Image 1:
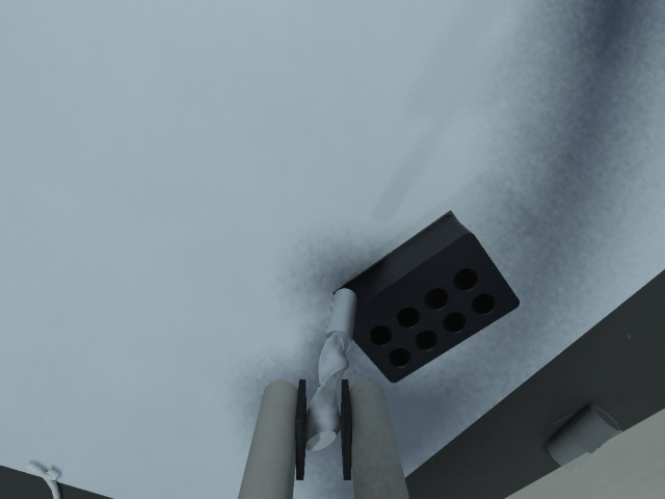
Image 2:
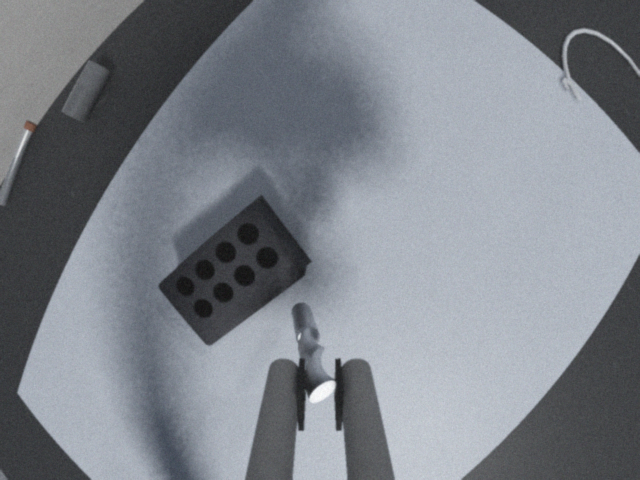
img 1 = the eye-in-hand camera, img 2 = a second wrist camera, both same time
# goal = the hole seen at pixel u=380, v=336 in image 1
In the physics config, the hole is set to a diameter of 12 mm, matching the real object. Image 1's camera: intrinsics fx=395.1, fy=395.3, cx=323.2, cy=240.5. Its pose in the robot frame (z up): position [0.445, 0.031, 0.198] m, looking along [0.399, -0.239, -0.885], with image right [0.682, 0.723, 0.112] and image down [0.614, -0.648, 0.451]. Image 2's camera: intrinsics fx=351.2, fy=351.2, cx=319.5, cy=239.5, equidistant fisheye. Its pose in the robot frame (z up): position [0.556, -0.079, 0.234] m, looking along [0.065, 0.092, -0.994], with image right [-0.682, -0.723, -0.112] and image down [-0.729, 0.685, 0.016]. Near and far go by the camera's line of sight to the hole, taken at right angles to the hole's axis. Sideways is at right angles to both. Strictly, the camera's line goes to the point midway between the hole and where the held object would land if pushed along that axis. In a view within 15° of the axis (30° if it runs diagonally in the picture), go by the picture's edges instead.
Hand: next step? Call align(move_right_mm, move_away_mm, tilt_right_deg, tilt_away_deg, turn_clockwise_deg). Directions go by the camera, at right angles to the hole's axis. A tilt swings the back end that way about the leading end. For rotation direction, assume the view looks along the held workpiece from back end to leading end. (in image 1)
align(13.9, 32.1, 8, 0, 0)
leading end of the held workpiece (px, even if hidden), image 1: (345,297)
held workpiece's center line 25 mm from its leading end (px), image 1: (340,325)
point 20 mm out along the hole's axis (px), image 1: (386,358)
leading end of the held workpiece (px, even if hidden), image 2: (301,311)
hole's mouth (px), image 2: (267,258)
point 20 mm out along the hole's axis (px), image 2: (261,265)
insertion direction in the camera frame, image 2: [0.01, -0.15, 0.99]
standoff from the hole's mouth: 11 mm
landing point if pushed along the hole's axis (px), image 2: (302,305)
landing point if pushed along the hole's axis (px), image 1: (344,288)

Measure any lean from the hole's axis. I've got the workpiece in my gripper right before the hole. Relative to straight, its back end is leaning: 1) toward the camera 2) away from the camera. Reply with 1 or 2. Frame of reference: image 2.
1

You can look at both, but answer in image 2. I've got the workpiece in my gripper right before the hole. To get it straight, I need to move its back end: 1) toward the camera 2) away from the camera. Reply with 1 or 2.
2
